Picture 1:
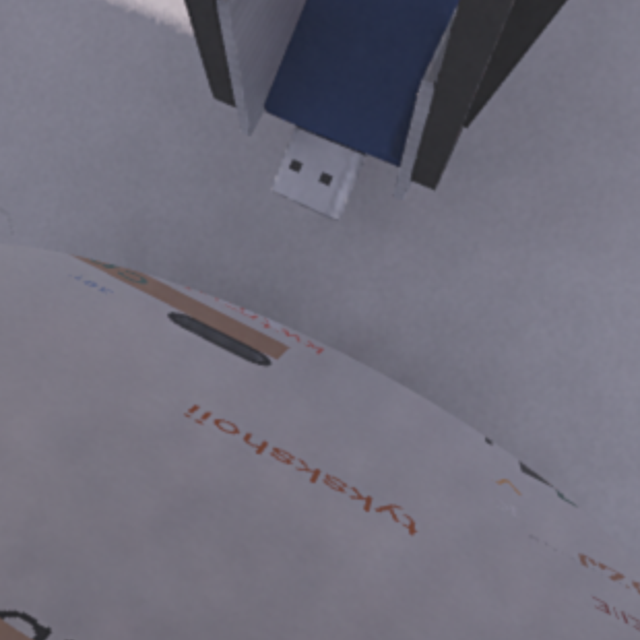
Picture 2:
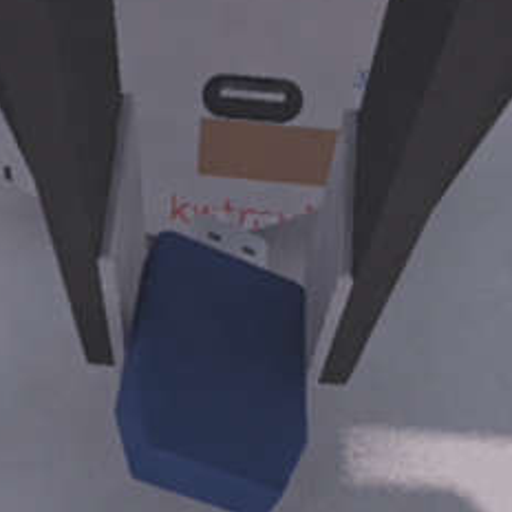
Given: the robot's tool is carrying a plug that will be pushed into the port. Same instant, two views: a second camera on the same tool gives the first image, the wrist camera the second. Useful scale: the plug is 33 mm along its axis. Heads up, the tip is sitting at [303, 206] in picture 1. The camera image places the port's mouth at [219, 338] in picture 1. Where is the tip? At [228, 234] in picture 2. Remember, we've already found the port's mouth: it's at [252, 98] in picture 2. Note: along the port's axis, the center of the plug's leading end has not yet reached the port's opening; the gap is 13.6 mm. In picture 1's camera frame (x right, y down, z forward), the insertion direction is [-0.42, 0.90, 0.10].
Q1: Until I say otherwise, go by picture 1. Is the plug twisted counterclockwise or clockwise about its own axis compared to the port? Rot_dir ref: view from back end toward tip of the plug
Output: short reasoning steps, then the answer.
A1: Across its tip, its midline runs from [271, 191] to [337, 221]
Matched to the port, that would run from [266, 189] to [341, 222]
So it's rolled about 21° clockwise
Answer: clockwise

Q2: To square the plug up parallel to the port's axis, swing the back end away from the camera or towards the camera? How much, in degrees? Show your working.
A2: If it were straight, the plug would be seen about 85° from end-on
It's seen about 86° from end-on
Its back end leans 86 - 85 = 1° away from the camera, so its tip points towards the camera
Answer: towards, 1 degree

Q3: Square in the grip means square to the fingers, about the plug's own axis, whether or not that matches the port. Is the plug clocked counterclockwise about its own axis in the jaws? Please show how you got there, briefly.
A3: Across its tip, its midline runs from [271, 191] to [337, 221]
Square in the fingers, that would run from [266, 189] to [341, 222]
So it's rolled about 21° clockwise
Answer: no

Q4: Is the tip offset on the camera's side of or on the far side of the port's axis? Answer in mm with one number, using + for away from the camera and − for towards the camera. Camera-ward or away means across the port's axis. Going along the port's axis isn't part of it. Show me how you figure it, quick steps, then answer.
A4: Picture 1: tip at [303, 206], port at [219, 338]
Picture 2: tip at [228, 234], port at [252, 98]
Let g be the gap along the axis, d the offset away from picture 1's camera, and s the offset to the right in picture 1
s ≈ 2.0 mm
In picture 1 it looks 15.0 mm out along the axis: 0.96 g + 0.26 d = 15.0
In picture 2 it looks 12.7 mm out along the axis: 0.44 g + 0.88 d + 0.2 s = 12.7
Solving: g = 13.7 mm, d = 7.1 mm
Answer: 7.1

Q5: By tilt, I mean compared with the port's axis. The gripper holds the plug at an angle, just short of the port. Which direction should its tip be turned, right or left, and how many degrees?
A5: Left, 2 degrees

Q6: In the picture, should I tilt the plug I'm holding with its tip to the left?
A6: Yes
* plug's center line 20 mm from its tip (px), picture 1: [383, 13]
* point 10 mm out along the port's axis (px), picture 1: [264, 239]
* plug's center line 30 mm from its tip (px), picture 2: [208, 457]
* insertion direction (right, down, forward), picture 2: [0.13, -0.73, 0.67]
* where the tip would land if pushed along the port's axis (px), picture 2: [239, 163]
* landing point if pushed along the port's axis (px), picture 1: [246, 330]
